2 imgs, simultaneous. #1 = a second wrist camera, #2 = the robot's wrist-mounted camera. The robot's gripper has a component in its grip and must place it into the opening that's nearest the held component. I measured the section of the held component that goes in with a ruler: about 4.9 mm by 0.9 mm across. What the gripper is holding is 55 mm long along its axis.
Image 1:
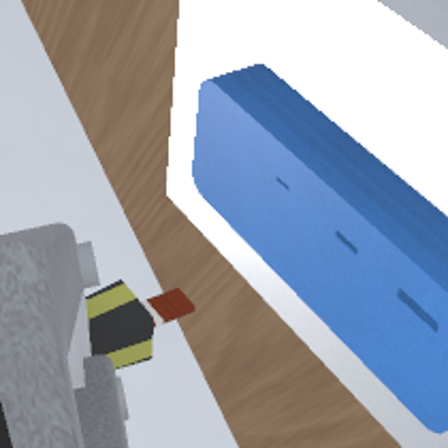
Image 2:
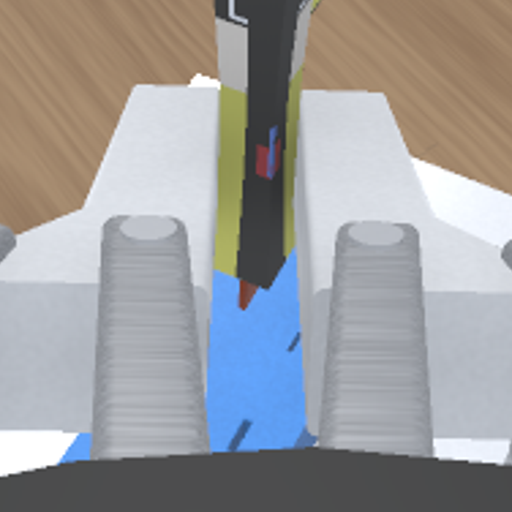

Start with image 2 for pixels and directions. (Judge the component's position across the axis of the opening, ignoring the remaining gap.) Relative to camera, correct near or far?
Near
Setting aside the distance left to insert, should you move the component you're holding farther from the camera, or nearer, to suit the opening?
Nearer
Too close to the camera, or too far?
Too far.
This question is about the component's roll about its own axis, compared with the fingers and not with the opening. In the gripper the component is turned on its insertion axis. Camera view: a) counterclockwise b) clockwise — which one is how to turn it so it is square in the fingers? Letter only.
a
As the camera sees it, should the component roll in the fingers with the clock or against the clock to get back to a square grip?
against the clock
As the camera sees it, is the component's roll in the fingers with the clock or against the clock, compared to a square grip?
with the clock
